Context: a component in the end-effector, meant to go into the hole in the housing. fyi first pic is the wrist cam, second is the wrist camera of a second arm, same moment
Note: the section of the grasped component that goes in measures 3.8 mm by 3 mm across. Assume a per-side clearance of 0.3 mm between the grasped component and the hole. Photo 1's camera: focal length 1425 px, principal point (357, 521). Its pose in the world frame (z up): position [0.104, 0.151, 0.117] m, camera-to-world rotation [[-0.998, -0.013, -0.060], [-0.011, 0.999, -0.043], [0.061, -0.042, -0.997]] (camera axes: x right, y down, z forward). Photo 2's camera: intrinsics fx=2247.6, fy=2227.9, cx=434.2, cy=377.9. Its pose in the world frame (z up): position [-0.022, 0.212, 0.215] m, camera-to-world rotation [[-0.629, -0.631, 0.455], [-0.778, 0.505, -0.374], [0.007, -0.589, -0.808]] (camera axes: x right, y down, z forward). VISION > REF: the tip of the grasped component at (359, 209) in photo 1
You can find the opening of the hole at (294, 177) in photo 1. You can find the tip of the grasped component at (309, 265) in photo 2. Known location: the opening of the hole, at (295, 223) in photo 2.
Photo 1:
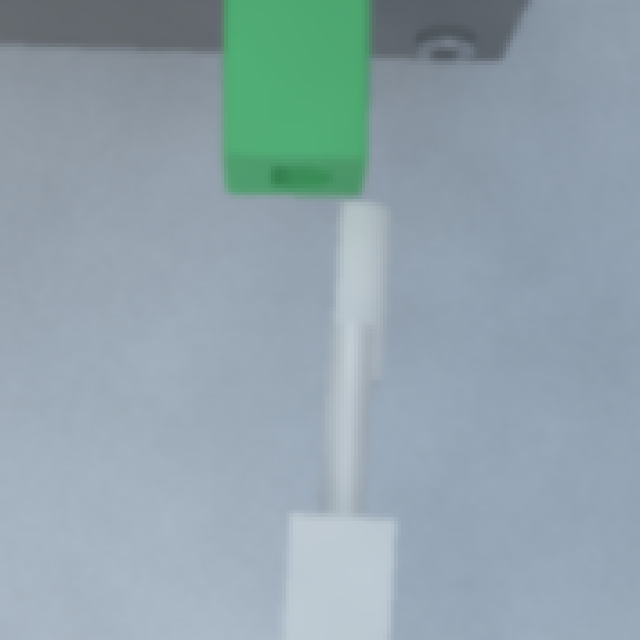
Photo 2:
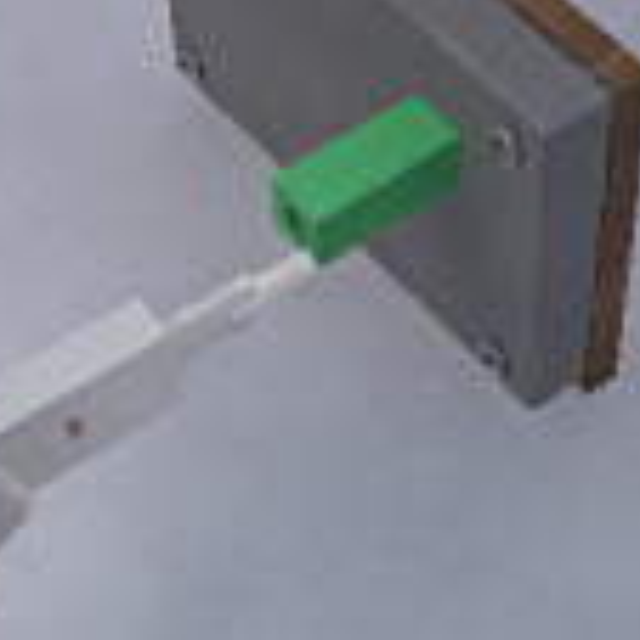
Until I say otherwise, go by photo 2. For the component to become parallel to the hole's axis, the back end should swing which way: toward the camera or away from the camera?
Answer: toward

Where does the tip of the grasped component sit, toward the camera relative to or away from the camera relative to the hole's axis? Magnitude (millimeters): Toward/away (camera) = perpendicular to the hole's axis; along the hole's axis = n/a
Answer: 0 mm

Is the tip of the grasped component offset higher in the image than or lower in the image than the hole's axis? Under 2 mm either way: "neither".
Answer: lower

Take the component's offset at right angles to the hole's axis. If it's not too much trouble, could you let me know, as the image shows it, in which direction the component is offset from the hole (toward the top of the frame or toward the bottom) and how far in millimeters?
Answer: Toward the bottom of the frame, 5 mm

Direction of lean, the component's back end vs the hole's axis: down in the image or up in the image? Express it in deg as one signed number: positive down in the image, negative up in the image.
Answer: -1.0
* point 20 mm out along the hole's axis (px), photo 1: (290, 526)
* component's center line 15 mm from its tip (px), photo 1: (345, 463)
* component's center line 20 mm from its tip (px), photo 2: (146, 359)
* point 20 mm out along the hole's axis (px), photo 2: (135, 318)
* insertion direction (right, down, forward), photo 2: [0.78, -0.50, 0.37]
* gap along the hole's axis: 1 mm
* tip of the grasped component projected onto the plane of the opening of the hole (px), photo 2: (318, 260)
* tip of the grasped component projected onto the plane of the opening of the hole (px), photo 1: (360, 190)
